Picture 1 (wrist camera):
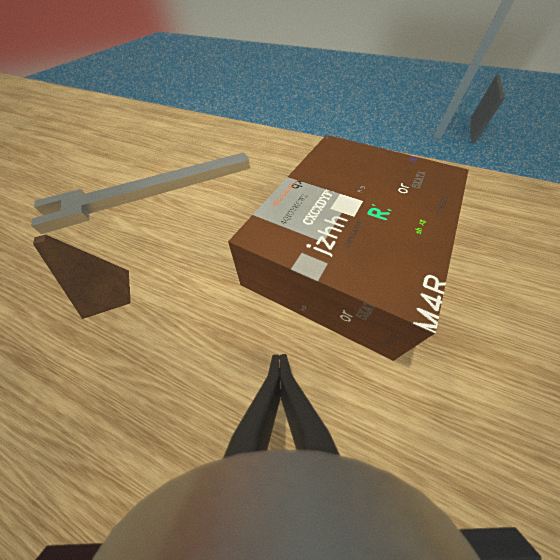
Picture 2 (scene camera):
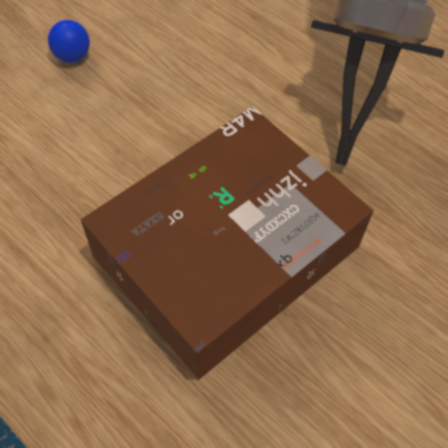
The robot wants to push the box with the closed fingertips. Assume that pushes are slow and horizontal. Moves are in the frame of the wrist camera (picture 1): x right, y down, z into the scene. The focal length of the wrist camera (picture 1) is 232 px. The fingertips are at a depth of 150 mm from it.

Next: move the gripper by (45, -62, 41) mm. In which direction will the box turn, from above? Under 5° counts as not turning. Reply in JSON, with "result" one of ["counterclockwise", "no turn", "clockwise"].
{"result": "no turn"}

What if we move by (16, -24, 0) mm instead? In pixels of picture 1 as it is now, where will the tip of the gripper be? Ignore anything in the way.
(303, 328)
